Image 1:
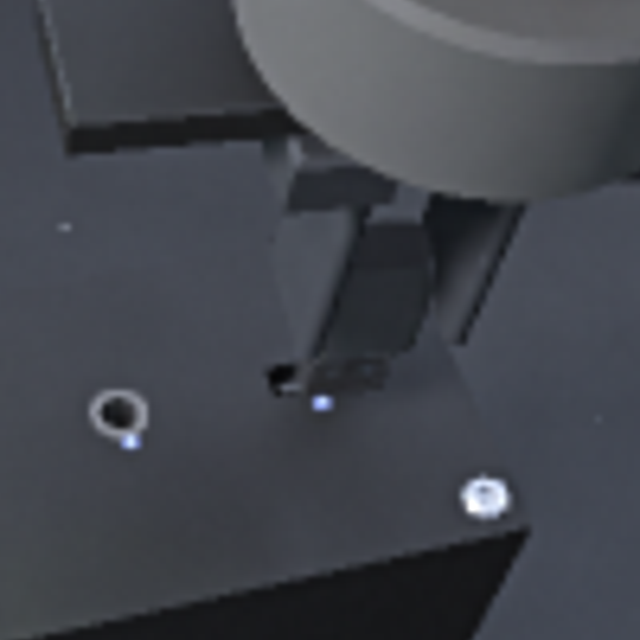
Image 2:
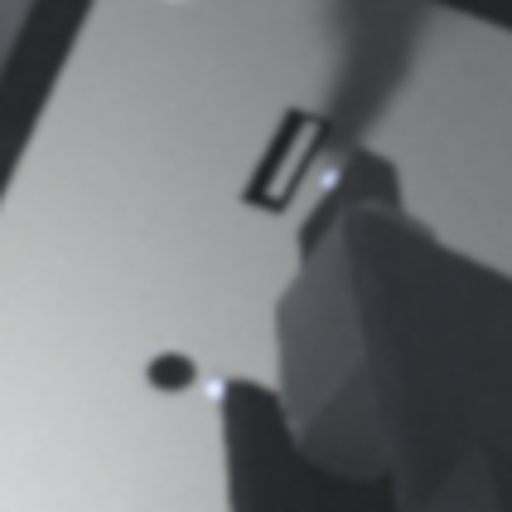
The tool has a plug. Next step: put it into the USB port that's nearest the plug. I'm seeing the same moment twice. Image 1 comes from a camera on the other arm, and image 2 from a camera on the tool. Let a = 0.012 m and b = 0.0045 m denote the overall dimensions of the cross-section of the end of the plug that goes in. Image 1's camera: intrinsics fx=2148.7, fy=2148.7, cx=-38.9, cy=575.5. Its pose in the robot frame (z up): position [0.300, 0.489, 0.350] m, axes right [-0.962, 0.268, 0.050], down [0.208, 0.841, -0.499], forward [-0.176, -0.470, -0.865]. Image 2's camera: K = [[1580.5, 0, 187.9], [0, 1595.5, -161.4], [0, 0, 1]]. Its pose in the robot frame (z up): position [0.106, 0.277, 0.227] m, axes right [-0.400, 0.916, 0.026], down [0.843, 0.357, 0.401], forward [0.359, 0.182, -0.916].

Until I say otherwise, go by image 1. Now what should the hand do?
Roll the plug 6° counterclockwise, as seen from its back end. Move the plug 4.5 mm left and 3.6 mm away from the camera. Then guide it straight in.
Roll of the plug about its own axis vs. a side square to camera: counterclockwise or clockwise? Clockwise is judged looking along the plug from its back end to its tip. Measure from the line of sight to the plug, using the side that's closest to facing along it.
counterclockwise
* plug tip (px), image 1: [338, 383]
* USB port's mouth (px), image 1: [309, 374]
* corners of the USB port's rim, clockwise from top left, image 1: [263, 369], [342, 352], [354, 380], [275, 396]
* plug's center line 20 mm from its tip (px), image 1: [364, 295]
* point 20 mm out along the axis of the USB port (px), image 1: [336, 292]
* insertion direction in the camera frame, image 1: [-0.05, 0.50, 0.86]
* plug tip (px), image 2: [345, 197]
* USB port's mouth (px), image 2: [285, 161]
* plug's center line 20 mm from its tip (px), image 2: [363, 332]
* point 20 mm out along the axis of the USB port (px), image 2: [303, 291]
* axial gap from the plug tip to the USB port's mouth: 5.0 mm
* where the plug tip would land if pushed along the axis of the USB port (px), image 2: [340, 167]
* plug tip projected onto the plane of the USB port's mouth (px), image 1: [331, 402]
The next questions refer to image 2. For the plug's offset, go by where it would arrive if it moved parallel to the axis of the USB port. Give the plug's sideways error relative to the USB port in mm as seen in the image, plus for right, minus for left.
+5.5 mm
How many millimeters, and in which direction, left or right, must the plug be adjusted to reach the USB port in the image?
5.5 mm, left
